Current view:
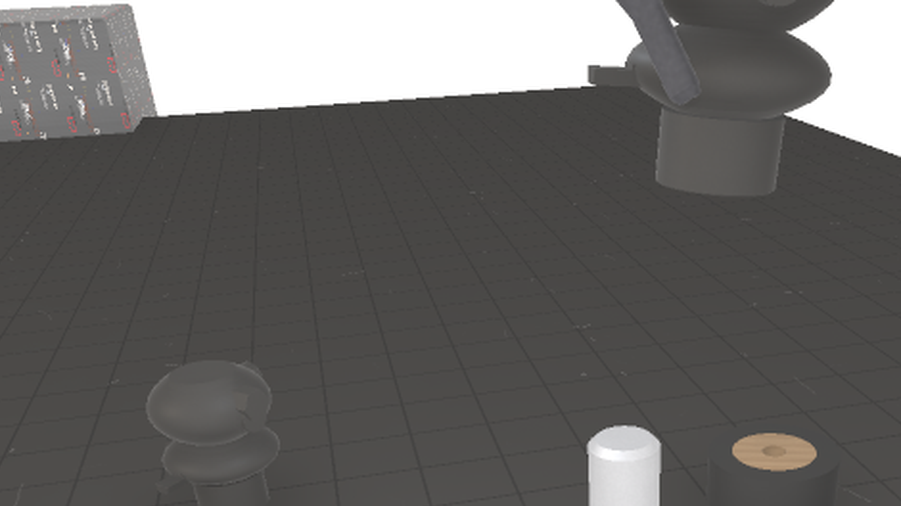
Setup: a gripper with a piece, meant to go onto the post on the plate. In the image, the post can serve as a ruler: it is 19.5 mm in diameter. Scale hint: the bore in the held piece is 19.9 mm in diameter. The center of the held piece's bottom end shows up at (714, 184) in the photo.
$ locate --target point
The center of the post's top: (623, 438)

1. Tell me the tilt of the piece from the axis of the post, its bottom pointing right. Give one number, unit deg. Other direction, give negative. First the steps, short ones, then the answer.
Bottom at (714, 184)
30 mm back along its center line: (732, 36)
If it were straight, that would be at (719, 36)
The difference has a component of 12.7 px right
At about 4.79 px/mm, that's 12.7 / 4.79 = 2.7 mm
Its rear end leans asin(2.7 / 30) = 5° that way, so its bottom points left
=> -5
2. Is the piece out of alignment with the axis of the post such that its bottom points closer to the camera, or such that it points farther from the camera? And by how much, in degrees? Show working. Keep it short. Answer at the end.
If it were straight, the piece would be seen about 78° from end-on
It's seen about 80° from end-on
Its rear end leans 80 - 78 = 2° farther from the camera, so its bottom points closer to the camera
=> 2 degrees closer
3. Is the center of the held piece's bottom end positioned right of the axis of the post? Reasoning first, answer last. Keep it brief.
Bottom at (714, 184), post at (623, 438)
Gap along the axis ≈ 66.9 mm
Pushed straight on, it lands at (705, 451)
Its miss has a component of 82.2 px right
Scale that way ≈ 3.79 px/mm
Offset = 82.2 / 3.79 = 21.7 mm
=> Yes
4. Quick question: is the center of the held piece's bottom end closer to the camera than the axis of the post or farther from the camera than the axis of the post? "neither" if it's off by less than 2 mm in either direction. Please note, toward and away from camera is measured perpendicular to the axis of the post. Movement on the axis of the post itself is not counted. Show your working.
Bottom at (714, 184), post at (623, 438)
Gap along the axis ≈ 66.9 mm
Pushed straight on, it lands at (705, 451)
Its miss has a component of 13.6 px closer to the camera
Scale that way ≈ 1.67 px/mm
Offset = 13.6 / 1.67 = 8.1 mm
=> Closer
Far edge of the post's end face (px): (624, 425)
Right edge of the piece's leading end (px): (774, 189)
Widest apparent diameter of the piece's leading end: 120 px
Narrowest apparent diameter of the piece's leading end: 21 px
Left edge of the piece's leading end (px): (655, 180)
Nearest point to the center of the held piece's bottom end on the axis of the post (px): (620, 178)
